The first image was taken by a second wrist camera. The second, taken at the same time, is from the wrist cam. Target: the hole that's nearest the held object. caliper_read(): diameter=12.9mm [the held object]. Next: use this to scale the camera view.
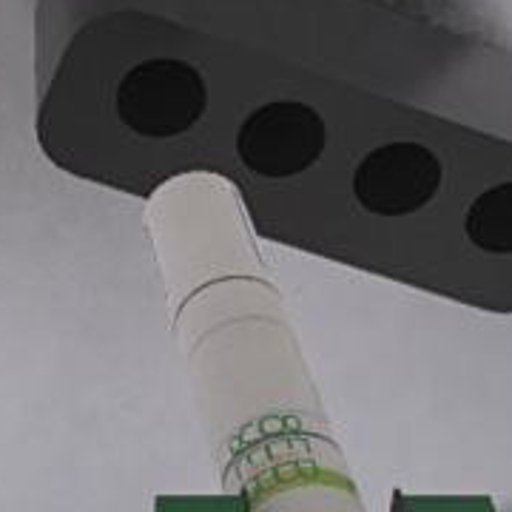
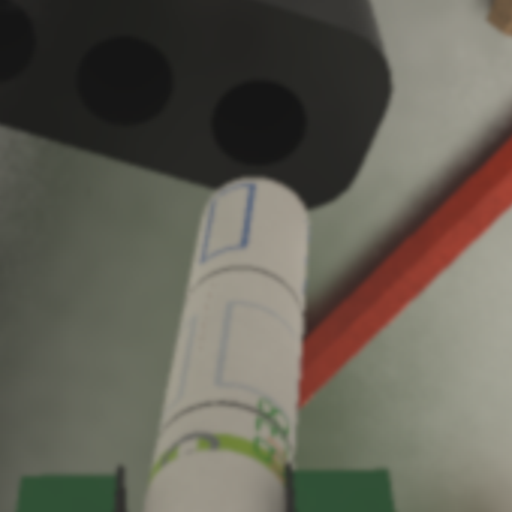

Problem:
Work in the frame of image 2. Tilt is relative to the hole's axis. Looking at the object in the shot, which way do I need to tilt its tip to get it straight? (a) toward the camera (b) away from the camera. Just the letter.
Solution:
a

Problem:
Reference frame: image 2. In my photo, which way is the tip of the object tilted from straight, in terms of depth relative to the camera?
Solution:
Away from the camera

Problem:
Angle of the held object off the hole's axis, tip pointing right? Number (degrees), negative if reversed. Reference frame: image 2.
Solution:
6

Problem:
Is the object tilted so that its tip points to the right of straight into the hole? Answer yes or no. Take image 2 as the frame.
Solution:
yes

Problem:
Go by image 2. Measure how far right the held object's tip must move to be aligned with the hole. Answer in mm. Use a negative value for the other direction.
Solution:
1.7

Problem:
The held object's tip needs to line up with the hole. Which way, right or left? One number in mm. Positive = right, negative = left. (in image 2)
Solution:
1.7

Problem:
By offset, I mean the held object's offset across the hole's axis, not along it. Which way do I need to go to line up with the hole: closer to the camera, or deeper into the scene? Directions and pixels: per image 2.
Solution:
Deeper into the scene.

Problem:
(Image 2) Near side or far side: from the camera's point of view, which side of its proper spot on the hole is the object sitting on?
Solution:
Near side
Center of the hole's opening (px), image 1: [161, 98]
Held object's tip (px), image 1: [193, 214]
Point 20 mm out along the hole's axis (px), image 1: [173, 169]
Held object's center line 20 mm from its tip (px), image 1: [226, 310]
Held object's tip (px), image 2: [255, 226]
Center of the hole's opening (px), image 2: [259, 123]
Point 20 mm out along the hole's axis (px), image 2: [265, 191]
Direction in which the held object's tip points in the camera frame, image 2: [0.10, -0.49, 0.87]
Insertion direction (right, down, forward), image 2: [0.00, -0.52, 0.86]
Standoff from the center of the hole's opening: 30.1 mm
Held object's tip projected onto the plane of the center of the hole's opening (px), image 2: [246, 120]
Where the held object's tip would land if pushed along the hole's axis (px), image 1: [172, 102]

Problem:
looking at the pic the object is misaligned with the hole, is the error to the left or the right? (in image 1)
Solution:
to the right

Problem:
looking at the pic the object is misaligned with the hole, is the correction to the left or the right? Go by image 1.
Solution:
to the left

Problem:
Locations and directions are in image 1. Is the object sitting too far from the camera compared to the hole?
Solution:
Yes

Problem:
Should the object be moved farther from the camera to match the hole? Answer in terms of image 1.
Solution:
No
